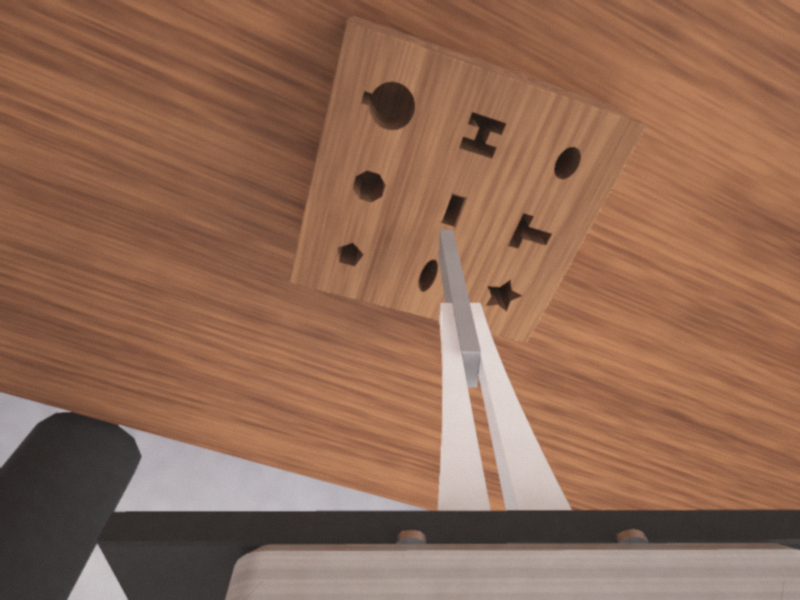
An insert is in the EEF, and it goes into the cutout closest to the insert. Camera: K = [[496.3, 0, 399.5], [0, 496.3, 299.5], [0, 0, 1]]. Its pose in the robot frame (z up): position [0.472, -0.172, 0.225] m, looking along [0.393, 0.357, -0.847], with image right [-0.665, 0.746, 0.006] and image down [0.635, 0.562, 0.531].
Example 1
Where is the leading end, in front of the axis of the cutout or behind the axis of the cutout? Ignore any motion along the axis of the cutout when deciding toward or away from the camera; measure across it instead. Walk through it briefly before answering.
Leading end at (445, 243), cutout at (453, 211)
Gap along the axis ≈ 11.0 mm
Pushed straight in, it lands at (443, 232)
Its miss has a component of 18.0 px away from the viewer
Scale that way ≈ 2.27 px/mm
Offset = 18.0 / 2.27 = 7.9 mm
Answer: Behind
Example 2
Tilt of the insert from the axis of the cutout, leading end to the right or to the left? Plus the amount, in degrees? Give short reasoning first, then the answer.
Leading end at (445, 243)
50 mm back along its center line: (458, 314)
If it were straight, that would be at (458, 314)
The difference has a component of 0.0 px to the right
At about 3.27 px/mm, that's 0.0 / 3.27 = 0.0 mm
Its rear end leans asin(0.0 / 50) = 0° that way
Answer: 0 degrees
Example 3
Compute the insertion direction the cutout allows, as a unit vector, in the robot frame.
[0.00, 0.00, -1.00]
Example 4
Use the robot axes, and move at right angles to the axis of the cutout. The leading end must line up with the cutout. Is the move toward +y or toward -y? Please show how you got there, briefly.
Move to the right ≈ 5.7 mm, along [-0.83, 0.56, 0.00]
Move away from the viewer ≈ -8.0 mm, along [0.56, 0.83, 0.00]
y: 5.7 × 0.56 + -8.0 × 0.83 = -3.4 mm
Answer: -y
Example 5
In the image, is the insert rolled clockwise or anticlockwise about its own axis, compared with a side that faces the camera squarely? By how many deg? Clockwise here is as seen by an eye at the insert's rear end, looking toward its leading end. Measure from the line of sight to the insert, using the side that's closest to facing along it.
Clockwise, 13 degrees
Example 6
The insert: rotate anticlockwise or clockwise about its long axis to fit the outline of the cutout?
Clockwise
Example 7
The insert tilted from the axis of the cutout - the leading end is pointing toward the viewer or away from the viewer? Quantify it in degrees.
0 degrees
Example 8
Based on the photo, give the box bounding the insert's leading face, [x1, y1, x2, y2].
[438, 229, 452, 257]
